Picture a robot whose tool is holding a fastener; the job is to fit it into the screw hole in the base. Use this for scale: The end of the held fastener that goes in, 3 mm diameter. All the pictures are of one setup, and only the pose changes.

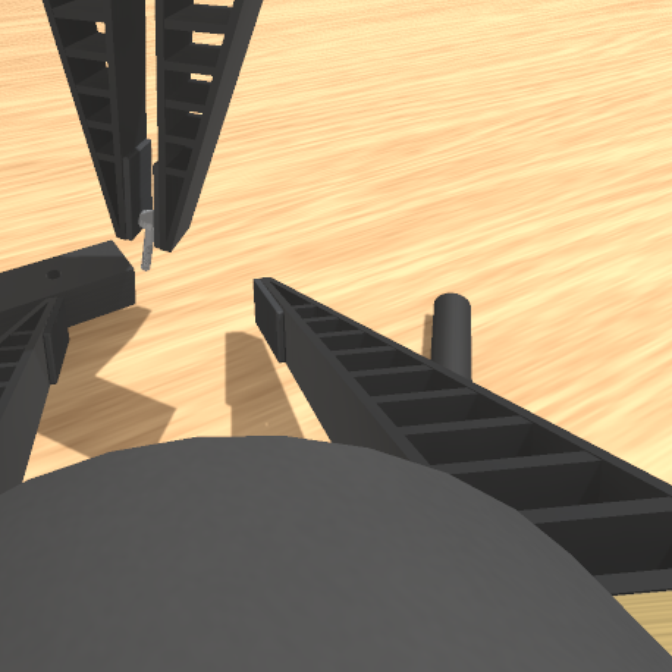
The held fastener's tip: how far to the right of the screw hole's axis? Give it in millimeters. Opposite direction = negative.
28
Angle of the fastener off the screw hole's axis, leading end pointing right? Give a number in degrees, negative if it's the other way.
-6

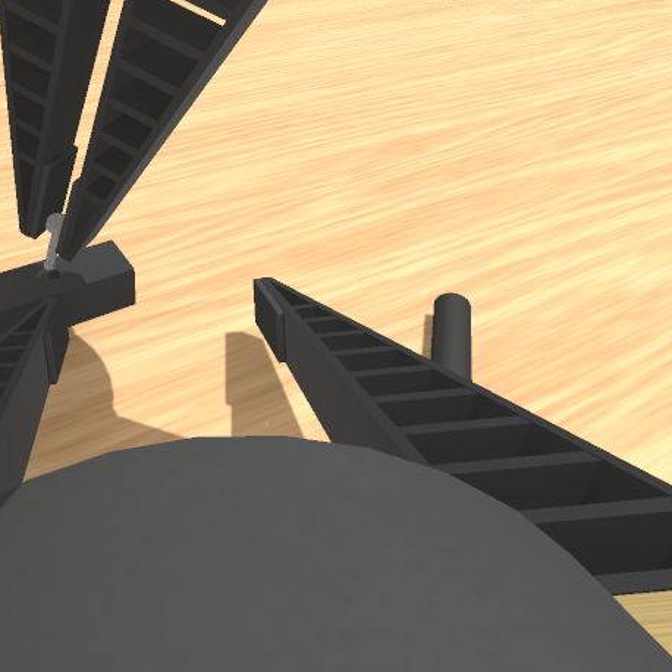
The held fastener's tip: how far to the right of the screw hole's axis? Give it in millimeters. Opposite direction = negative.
-1
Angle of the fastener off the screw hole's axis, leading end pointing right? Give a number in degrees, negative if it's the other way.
-15
